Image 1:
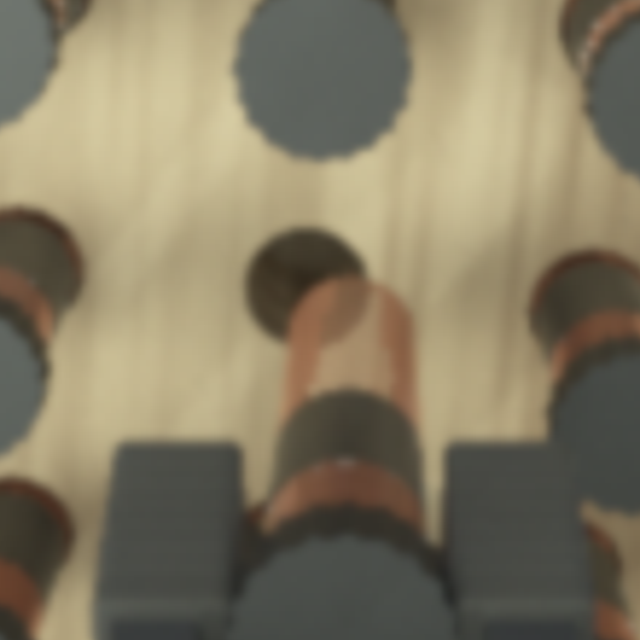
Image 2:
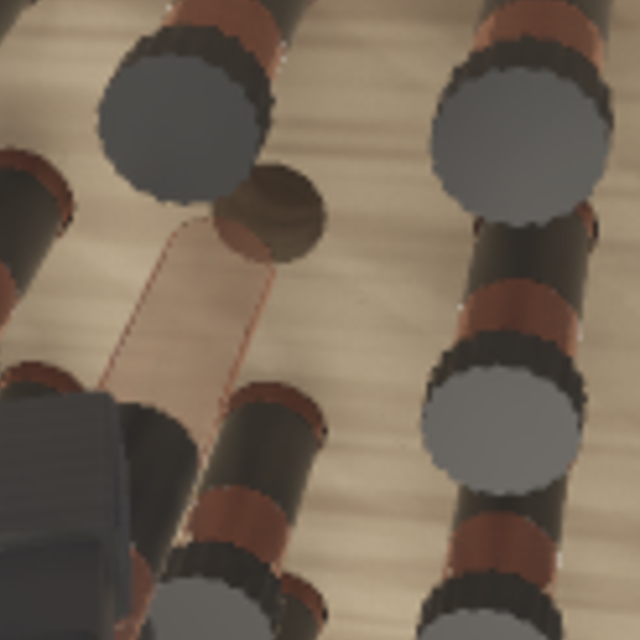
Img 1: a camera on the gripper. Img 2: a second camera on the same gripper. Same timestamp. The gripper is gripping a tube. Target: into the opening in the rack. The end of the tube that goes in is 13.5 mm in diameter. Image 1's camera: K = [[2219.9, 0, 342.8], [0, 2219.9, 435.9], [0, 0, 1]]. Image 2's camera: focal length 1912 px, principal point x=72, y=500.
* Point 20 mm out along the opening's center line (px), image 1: x=303, y=340
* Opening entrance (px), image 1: x=306, y=288
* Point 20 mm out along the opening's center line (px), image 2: x=236, y=294
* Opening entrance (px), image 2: x=268, y=214
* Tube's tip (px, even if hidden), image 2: x=219, y=263
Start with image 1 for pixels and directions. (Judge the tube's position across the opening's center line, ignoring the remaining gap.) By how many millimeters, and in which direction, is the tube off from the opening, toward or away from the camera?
1 mm toward the camera
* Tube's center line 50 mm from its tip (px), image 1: x=347, y=504
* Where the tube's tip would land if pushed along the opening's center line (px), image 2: x=256, y=176
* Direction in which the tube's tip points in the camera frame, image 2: [0.28, -0.61, 0.75]
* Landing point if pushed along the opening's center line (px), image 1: x=353, y=280
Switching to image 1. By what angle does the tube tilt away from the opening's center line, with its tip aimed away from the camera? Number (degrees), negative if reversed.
1
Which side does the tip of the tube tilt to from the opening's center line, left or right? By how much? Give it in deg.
Right, 1 deg
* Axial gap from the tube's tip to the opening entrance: 22 mm
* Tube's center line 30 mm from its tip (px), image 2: x=156, y=408
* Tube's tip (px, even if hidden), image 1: x=353, y=336
